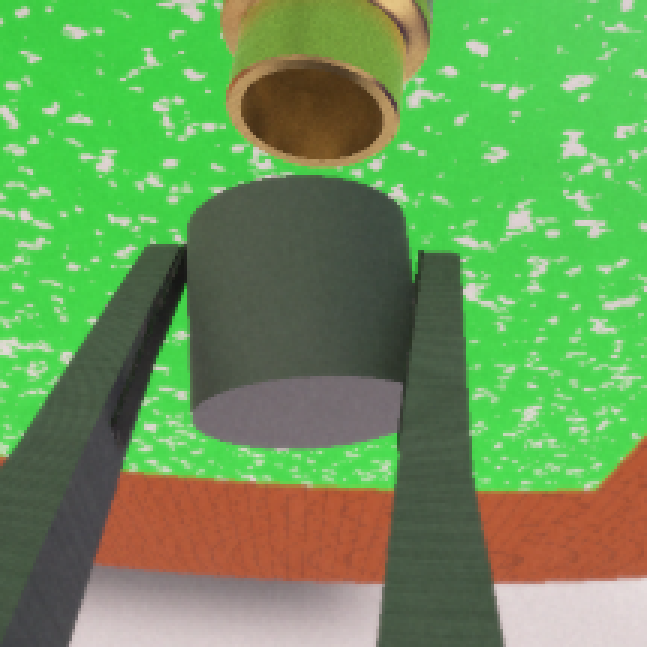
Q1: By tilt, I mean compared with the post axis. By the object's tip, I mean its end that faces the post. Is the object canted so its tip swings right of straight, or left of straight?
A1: Left
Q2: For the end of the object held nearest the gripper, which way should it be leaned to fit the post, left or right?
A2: left
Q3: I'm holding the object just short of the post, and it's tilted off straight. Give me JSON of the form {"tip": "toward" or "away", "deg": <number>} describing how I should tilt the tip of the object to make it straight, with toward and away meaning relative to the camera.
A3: {"tip": "away", "deg": 4}
